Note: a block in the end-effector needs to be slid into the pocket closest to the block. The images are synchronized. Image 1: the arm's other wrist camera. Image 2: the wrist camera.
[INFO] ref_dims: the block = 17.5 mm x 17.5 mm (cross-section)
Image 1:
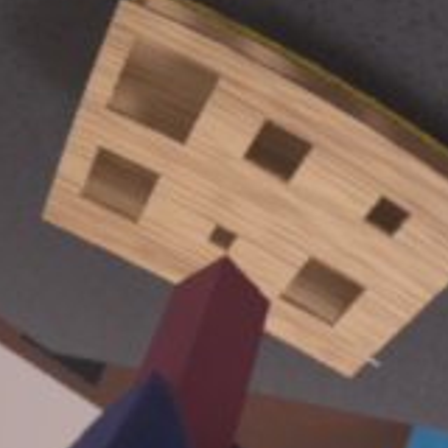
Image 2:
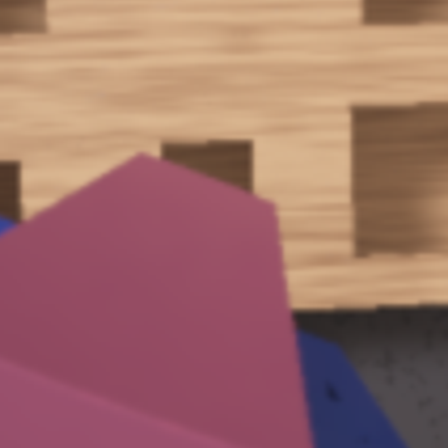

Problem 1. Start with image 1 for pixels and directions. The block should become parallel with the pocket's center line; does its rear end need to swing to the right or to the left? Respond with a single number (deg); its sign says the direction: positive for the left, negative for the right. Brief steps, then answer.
Leading end at x=223, y=291
30 mm back along its center line: x=193, y=376
If it were straight, that would be at x=192, y=376
The difference has a component of 1.5 px to the right
At about 4.5 px/mm, that's 1.5 / 4.5 = 0.3 mm
Its rear end leans asin(0.3 / 30) = 1° that way, so its leading end points to the left
=> 1
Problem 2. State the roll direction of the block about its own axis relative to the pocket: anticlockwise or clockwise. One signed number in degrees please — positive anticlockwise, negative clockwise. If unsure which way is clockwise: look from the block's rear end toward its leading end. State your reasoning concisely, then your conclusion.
Across its leading end, its midline runs from x=200, y=268 to x=245, y=314
Matched to the pocket, that would run from x=192, y=276 to x=253, y=307
So it's rolled about 23° clockwise
=> -23
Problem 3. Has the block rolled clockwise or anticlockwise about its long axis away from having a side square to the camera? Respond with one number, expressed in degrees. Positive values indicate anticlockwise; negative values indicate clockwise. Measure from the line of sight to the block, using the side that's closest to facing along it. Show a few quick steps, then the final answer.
Across its leading end, its midline runs from x=200, y=268 to x=245, y=314
Square to the camera, that would run from x=190, y=280 to x=256, y=303
So it's rolled about 34° clockwise
=> -34
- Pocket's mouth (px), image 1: x=277, y=151
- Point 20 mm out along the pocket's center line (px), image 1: x=267, y=179
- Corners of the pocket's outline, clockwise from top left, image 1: x=266, y=118, x=314, y=145, x=288, y=184, x=241, y=158
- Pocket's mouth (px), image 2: x=207, y=187
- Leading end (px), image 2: x=184, y=243
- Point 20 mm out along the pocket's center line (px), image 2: x=202, y=198
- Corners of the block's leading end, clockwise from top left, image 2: x=141, y=151, x=276, y=202, x=227, y=333, x=94, y=284
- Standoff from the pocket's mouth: 77.7 mm
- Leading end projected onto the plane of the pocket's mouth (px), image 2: x=210, y=183
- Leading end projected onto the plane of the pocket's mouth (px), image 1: x=275, y=152
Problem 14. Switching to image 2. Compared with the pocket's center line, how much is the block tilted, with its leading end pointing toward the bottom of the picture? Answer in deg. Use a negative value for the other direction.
0
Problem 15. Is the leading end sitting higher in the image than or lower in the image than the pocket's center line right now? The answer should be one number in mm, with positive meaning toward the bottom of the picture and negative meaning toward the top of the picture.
-0.7
